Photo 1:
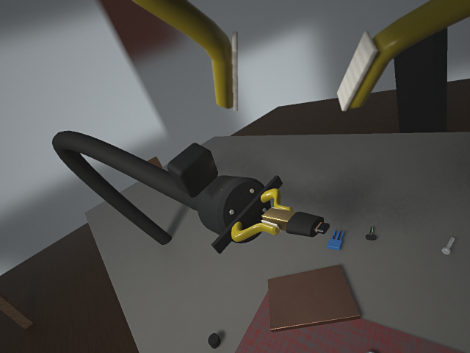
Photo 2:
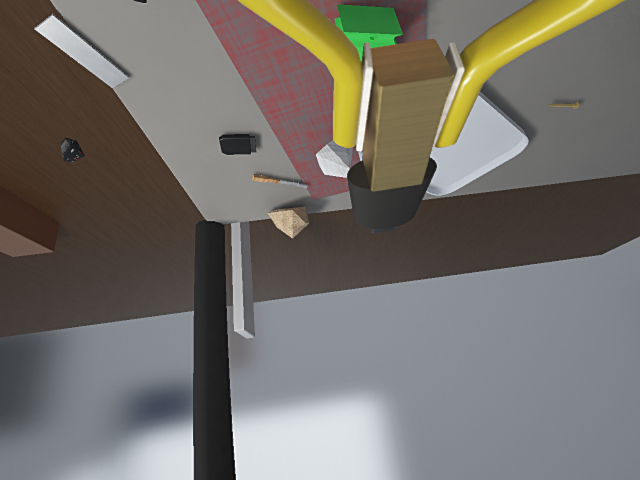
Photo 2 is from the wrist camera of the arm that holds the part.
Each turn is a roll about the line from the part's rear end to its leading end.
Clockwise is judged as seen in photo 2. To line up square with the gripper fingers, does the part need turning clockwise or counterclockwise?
Clockwise
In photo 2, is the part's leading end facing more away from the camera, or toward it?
Away
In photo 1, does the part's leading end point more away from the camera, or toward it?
Toward
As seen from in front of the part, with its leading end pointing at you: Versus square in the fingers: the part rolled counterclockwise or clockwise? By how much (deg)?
8 degrees clockwise
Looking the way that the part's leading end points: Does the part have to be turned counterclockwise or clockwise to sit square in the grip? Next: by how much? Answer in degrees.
8 degrees clockwise
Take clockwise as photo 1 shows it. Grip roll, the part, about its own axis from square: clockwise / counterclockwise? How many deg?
8 degrees clockwise
